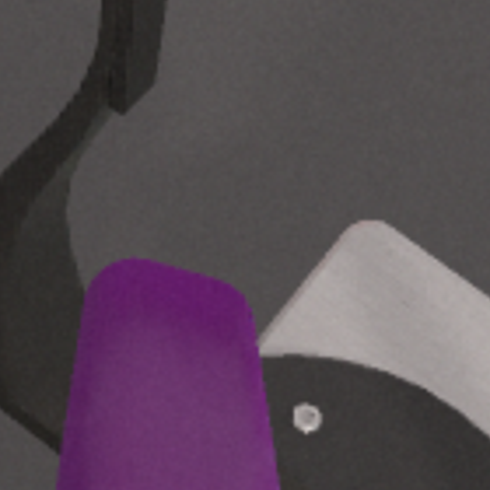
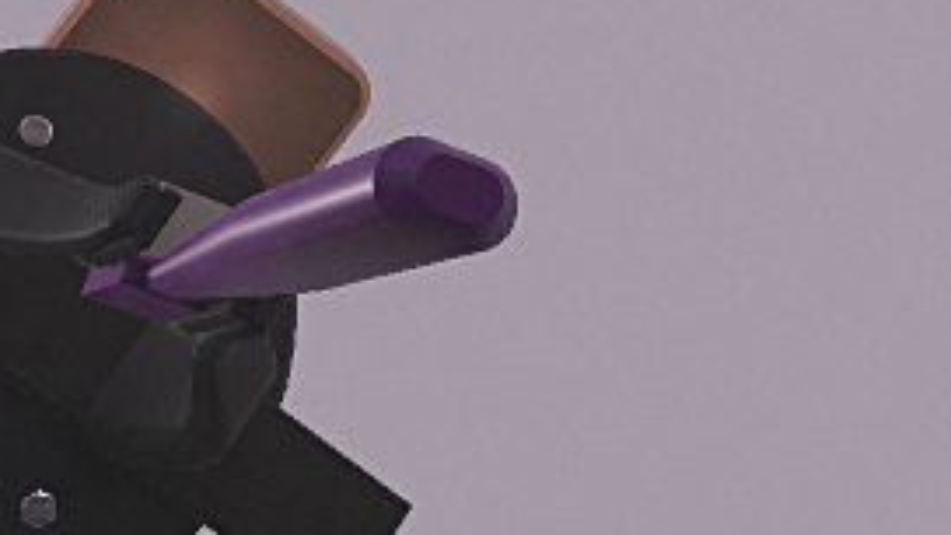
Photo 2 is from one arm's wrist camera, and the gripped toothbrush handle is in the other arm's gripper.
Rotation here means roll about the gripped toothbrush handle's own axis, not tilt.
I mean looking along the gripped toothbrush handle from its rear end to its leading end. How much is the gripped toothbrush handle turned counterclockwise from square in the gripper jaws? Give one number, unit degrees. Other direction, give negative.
-16

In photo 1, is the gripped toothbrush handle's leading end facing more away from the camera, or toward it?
Away

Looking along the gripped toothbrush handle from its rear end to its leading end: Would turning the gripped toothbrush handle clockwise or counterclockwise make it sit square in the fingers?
Counterclockwise
